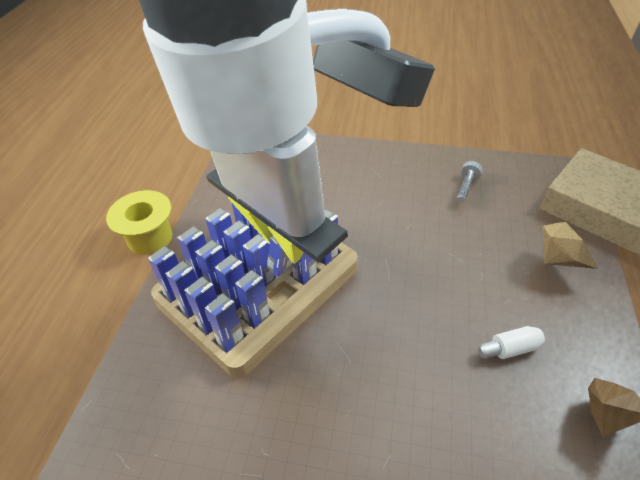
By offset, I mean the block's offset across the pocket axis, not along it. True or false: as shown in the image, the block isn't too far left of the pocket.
True
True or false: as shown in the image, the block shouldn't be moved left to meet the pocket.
False
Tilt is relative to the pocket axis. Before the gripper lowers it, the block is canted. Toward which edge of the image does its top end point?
Right
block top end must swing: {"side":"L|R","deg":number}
{"side":"L","deg":6.9}
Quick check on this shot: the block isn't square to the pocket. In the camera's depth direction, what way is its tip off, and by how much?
Away from the camera, 18.0°
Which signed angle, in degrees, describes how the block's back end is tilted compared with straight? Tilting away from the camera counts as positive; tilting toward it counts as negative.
-18.0°
